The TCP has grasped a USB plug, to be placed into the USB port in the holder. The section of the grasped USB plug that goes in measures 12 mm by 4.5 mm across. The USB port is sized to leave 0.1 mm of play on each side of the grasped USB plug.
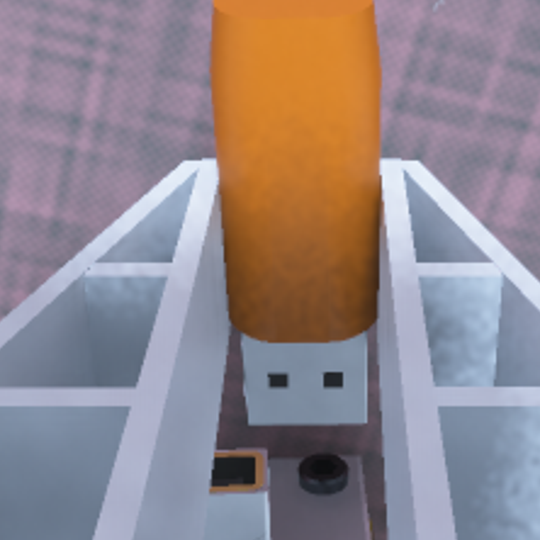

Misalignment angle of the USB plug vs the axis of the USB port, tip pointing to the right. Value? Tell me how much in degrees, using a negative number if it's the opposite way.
1
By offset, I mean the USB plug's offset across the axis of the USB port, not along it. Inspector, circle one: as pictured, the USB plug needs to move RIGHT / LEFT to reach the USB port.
Left
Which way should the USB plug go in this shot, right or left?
It should go left.
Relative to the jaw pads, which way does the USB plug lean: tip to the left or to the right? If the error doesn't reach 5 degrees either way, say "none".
none
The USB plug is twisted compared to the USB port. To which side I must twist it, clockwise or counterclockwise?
Counterclockwise
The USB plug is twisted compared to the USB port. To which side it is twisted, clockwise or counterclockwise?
Clockwise
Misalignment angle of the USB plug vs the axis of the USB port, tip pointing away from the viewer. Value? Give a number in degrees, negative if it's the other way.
3
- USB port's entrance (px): [195, 472]
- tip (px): [307, 411]
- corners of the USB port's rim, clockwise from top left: [137, 460], [255, 456], [255, 485], [133, 490]
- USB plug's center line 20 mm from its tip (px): [301, 241]
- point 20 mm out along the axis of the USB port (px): [183, 304]
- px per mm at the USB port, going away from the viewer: 6.1
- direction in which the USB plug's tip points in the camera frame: [0.01, 0.84, 0.54]
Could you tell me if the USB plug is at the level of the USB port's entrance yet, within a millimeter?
no
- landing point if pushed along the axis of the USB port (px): [308, 465]
